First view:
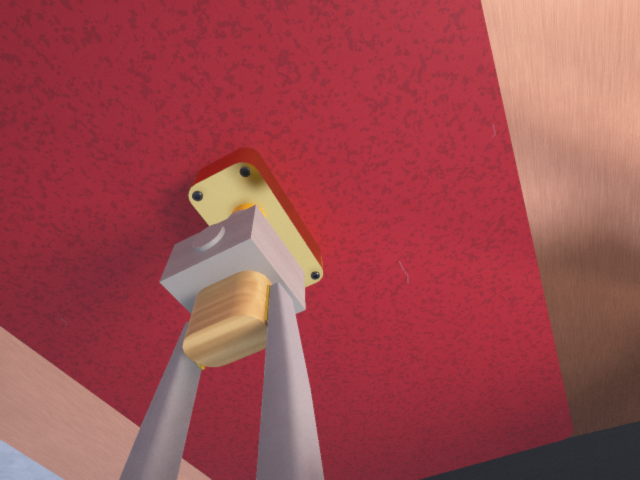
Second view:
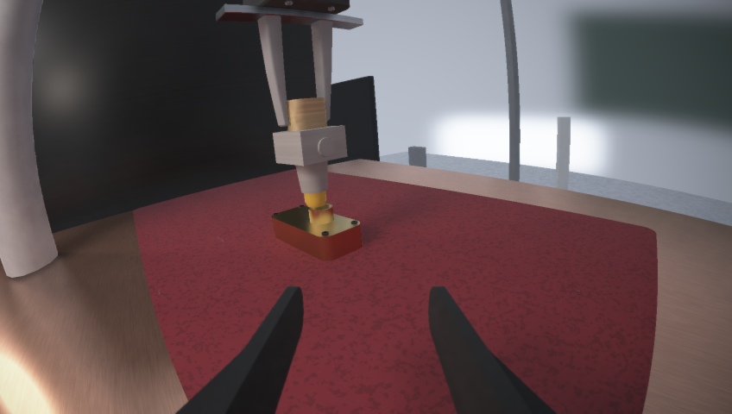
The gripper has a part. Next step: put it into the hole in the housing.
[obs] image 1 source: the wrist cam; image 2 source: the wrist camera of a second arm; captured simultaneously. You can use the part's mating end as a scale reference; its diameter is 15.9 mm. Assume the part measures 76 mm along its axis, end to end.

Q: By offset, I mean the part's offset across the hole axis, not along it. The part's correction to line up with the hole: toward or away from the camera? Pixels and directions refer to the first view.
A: Away
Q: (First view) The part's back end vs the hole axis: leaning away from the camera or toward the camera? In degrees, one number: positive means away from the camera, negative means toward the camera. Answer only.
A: 0
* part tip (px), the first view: (249, 215)
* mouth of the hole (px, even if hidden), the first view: (243, 239)
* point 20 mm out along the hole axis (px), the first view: (239, 263)
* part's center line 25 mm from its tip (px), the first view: (243, 246)
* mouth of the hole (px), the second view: (320, 207)
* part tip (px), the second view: (316, 205)
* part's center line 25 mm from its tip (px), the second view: (312, 171)
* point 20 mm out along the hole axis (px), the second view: (317, 182)
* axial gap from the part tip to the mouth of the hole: 7.4 mm
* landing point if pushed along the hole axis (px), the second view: (317, 214)
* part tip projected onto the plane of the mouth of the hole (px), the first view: (250, 207)
